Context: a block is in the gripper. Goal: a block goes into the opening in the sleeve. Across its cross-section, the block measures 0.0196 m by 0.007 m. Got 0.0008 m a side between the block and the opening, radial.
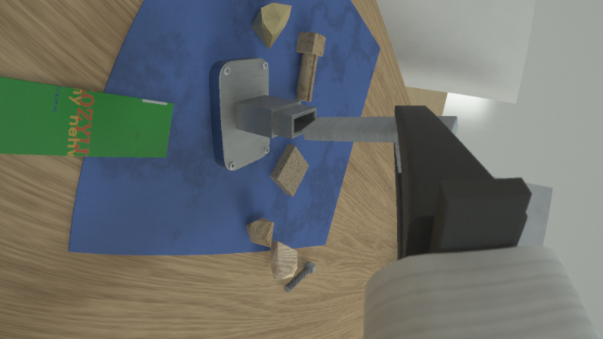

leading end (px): x=311, y=128
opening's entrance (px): x=305, y=122
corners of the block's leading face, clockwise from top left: x=302, y=130, x=317, y=118, x=319, y=126, x=304, y=138
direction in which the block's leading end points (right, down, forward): [-0.91, 0.00, 0.41]
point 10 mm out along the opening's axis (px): x=318, y=125
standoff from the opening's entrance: 2 mm
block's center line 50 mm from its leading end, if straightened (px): x=386, y=143
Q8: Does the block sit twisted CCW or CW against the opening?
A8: It sits twisted 10° CCW.
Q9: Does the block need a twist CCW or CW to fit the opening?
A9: It needs a 10° twist CW.
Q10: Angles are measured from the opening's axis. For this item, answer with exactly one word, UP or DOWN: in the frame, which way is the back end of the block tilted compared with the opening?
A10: UP
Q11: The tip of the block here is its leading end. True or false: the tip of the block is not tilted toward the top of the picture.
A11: True
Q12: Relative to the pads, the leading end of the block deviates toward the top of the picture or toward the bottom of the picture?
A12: down
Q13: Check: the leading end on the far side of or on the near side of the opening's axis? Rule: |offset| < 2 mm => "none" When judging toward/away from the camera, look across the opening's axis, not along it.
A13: far side
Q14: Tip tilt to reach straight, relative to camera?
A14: 3° toward the camera.
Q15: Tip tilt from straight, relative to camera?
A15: 3° away from the camera.
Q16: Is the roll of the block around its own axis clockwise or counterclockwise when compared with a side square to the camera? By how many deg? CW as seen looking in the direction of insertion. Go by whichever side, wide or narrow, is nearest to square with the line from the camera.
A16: counterclockwise, 24 degrees
